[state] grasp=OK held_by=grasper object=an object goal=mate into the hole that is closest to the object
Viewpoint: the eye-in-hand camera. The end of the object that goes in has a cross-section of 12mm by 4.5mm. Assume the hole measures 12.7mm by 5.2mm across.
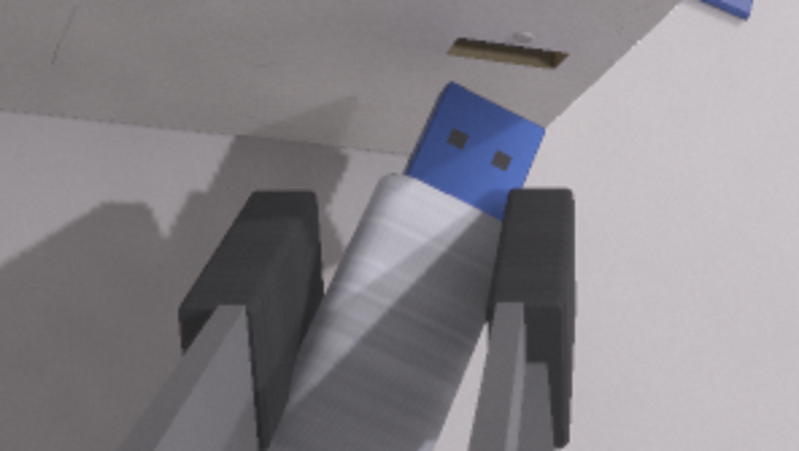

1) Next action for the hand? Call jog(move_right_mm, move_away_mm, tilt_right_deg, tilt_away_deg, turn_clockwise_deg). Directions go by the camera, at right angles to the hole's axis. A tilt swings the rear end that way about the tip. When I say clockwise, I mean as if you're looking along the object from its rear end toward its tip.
jog(1.4, -4.1, 20, 3, -1)
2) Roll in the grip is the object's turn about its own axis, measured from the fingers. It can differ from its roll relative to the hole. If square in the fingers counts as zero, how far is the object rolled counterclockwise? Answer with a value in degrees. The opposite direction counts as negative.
-24
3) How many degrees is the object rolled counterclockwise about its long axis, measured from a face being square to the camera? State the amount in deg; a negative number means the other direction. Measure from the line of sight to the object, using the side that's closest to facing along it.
-9
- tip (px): (493, 109)
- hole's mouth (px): (507, 54)
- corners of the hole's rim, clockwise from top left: (457, 37), (570, 53), (554, 69), (444, 54)
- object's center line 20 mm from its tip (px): (420, 275)
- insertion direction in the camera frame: [-0.01, -0.91, 0.42]
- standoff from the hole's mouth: 5.0 mm
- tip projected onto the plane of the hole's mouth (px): (494, 67)
